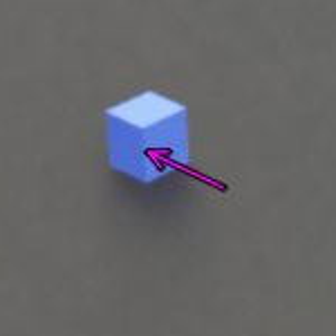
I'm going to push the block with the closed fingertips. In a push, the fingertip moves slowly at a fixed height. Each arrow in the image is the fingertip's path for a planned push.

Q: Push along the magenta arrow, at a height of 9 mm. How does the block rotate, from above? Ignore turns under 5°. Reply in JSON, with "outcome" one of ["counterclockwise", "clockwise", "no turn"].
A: {"outcome": "clockwise"}
